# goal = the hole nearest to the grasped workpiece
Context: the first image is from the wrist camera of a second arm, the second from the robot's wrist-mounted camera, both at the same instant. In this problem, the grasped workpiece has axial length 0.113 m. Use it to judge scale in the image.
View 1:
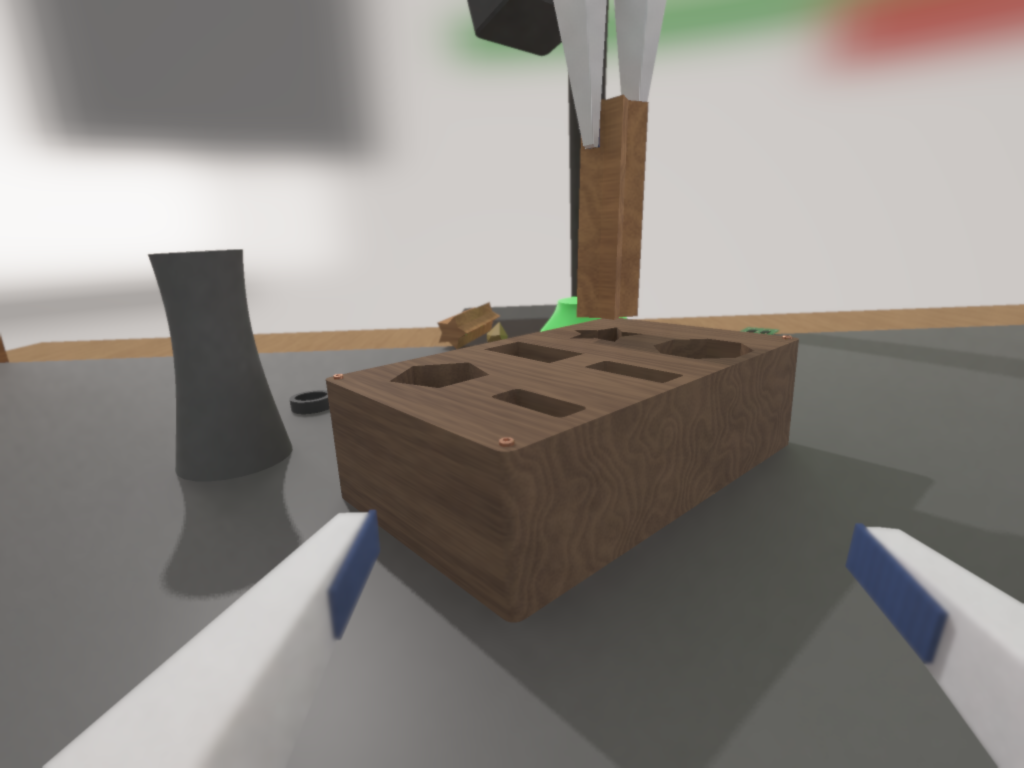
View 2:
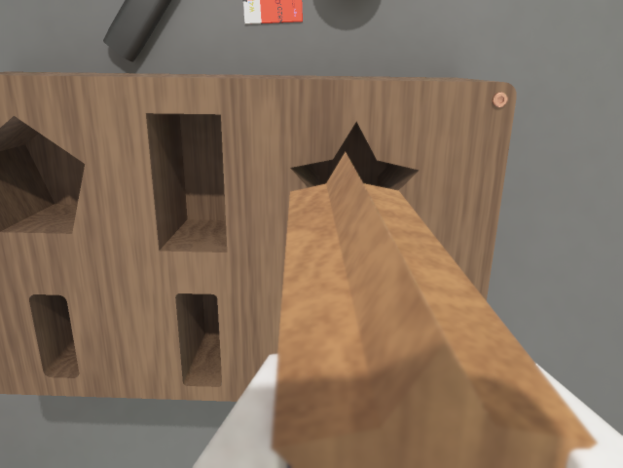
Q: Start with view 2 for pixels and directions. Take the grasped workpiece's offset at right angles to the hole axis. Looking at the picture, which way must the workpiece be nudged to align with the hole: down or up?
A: Up
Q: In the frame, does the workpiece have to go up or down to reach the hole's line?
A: It has to go up in the frame.
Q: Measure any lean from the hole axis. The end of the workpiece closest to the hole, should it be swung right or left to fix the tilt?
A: It should be swung right.
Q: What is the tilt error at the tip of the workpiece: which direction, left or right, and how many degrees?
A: Left, 3°
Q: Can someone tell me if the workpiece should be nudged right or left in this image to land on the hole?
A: It should be nudged right.
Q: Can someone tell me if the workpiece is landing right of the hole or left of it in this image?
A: It's landing left of it.
